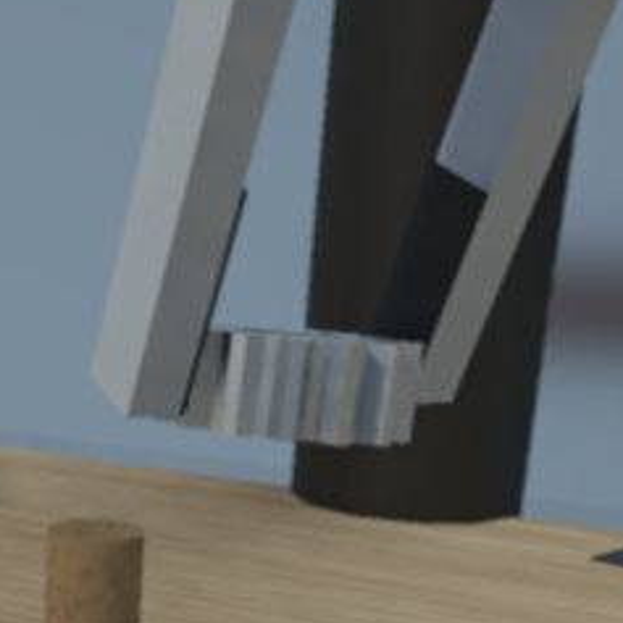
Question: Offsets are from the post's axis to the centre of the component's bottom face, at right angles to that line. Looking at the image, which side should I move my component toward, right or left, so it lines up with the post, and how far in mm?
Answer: Left, 20 mm
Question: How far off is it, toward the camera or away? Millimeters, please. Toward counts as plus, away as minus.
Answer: -18 mm
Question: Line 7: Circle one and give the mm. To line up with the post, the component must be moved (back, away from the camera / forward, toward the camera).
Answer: Forward, toward the camera, 18 mm
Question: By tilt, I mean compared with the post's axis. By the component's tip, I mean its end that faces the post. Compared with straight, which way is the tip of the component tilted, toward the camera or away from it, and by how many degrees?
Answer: Toward the camera, 3°
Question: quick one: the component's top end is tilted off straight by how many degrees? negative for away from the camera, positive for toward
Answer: -3°
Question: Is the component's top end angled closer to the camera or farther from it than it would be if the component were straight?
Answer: It's angled farther from the camera.
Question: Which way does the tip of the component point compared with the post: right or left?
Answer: Left
